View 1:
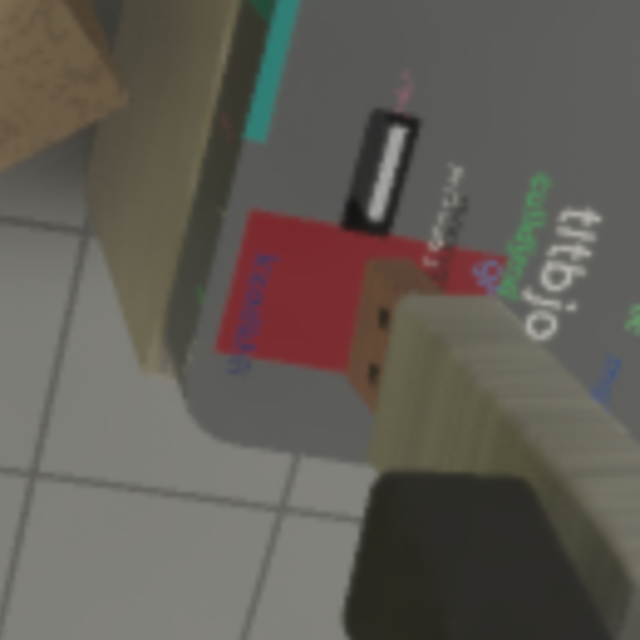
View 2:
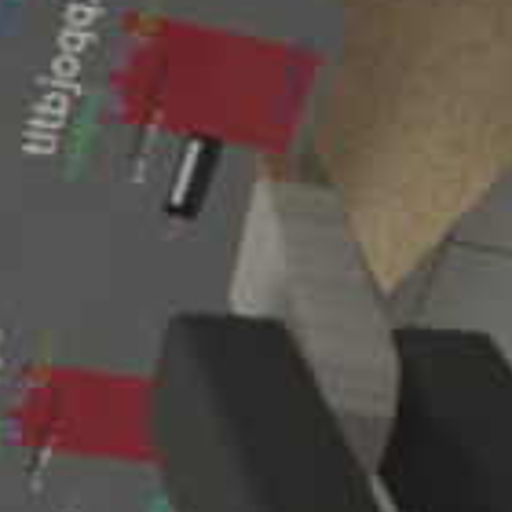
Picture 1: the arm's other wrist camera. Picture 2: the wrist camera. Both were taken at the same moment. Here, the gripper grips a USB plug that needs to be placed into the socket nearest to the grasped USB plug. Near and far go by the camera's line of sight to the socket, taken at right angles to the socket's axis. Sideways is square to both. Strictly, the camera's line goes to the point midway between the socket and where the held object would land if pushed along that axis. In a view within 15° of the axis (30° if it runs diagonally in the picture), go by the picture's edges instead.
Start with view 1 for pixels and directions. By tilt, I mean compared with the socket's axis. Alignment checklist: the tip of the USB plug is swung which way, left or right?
left

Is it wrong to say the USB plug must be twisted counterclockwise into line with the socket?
Yes

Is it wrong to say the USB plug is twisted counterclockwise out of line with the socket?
No

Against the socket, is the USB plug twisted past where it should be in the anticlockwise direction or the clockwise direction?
anticlockwise

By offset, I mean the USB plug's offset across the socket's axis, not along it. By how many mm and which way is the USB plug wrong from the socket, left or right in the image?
4.1 mm left

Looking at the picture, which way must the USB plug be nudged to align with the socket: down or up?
Up
